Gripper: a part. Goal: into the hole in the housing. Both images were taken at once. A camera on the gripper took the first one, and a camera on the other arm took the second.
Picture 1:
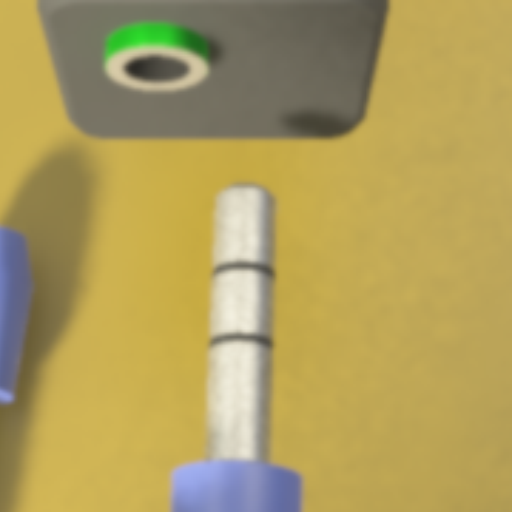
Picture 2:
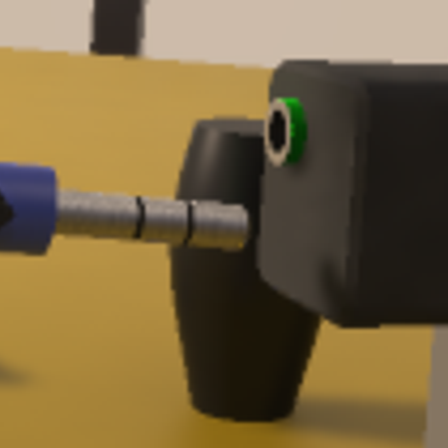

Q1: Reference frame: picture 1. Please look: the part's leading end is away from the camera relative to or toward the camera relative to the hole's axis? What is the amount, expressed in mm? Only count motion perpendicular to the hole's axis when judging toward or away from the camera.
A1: away, 12.8 mm
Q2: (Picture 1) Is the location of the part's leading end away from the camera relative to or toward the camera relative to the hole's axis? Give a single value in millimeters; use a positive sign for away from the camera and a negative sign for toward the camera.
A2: 12.8
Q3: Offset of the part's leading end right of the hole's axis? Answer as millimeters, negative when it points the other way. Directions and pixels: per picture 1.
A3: 9.2
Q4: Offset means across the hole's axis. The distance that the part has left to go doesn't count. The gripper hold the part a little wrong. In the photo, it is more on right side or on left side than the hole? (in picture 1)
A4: Right side
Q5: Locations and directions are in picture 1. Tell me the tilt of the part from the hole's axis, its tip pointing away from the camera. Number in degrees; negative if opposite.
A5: 4.4
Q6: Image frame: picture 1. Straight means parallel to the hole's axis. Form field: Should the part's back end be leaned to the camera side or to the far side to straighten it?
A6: The back end should be leaned 4.4° to the far side.
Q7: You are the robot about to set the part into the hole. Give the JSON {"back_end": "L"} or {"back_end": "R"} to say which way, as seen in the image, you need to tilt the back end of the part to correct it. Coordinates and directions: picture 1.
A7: {"back_end": "R"}
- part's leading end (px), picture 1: (246, 192)
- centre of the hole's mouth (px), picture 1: (156, 68)
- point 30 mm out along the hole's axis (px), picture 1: (150, 369)
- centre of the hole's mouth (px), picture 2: (277, 131)
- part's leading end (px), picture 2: (245, 228)
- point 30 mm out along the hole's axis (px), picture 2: (88, 128)
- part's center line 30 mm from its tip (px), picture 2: (45, 211)
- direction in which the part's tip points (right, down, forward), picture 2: [0.94, 0.13, 0.33]
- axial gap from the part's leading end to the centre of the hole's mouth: 8.1 mm
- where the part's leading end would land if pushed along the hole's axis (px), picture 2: (295, 227)
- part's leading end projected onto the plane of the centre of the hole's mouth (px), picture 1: (246, 120)
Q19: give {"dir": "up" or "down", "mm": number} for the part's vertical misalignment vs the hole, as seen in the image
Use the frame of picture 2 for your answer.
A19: {"dir": "down", "mm": 14.3}
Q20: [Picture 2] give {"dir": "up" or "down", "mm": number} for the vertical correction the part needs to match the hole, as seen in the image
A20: {"dir": "up", "mm": 14.3}
